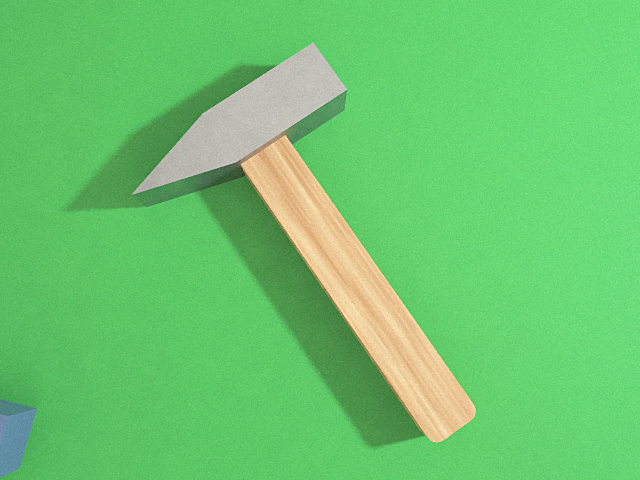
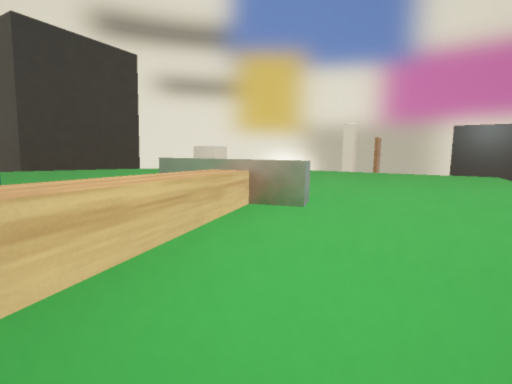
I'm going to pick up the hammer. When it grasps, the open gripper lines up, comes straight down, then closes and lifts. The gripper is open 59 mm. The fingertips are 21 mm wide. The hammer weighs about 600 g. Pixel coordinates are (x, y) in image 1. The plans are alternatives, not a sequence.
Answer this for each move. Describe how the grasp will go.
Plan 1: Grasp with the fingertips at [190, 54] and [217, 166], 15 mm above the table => A finger hits the hammer on the way in.
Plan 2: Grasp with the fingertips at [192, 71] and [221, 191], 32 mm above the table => The fingers miss it, and close on air.
